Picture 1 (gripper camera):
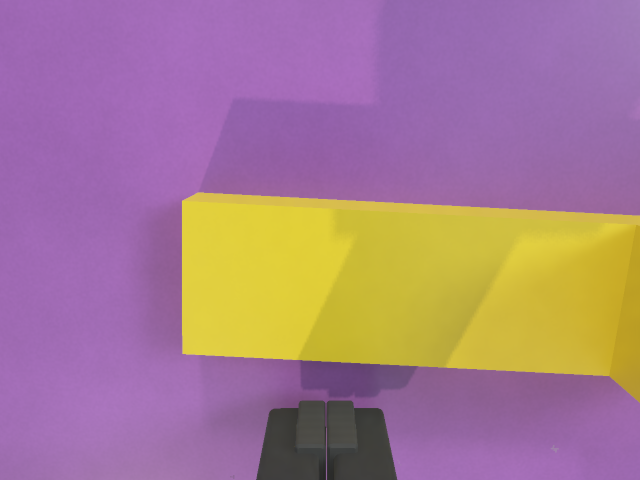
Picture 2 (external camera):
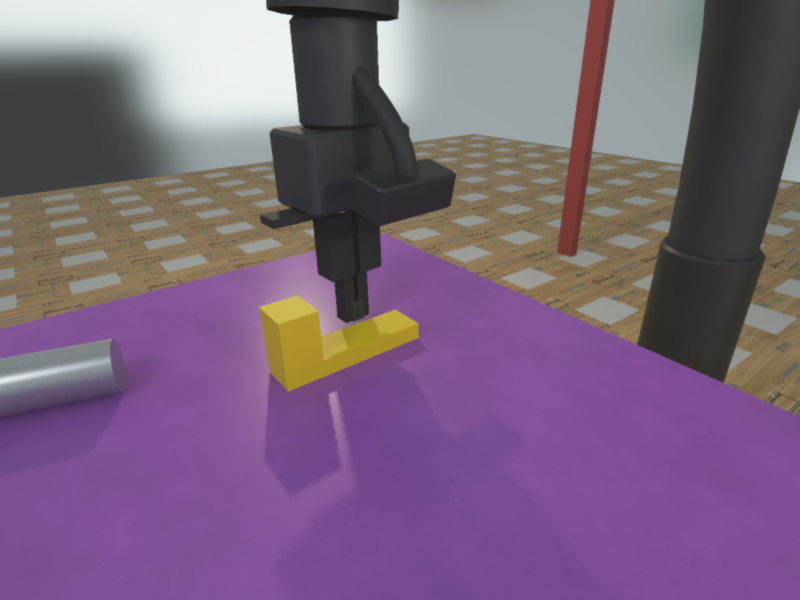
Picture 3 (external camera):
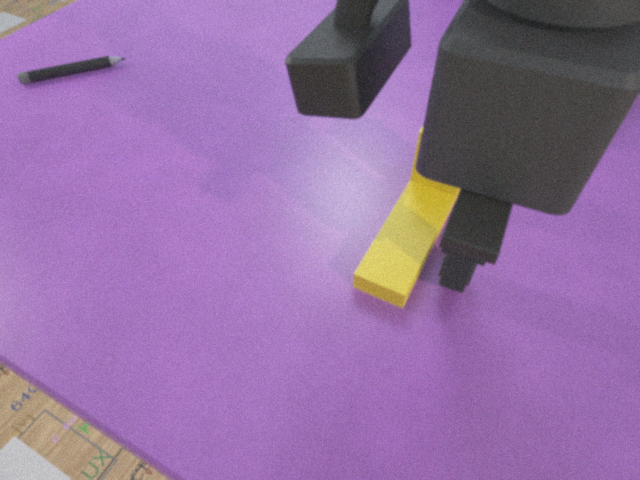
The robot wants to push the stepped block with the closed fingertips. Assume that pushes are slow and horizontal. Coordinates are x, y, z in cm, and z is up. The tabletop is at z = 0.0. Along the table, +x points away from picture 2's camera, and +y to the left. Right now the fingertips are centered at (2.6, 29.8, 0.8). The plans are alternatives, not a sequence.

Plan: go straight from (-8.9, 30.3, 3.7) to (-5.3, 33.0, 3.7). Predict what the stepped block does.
It slides, and turns clockwise by about 10° (seen from above).

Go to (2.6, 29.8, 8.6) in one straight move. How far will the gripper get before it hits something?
All the way

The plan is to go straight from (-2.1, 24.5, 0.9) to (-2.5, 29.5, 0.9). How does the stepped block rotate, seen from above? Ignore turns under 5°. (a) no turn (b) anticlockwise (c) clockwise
b
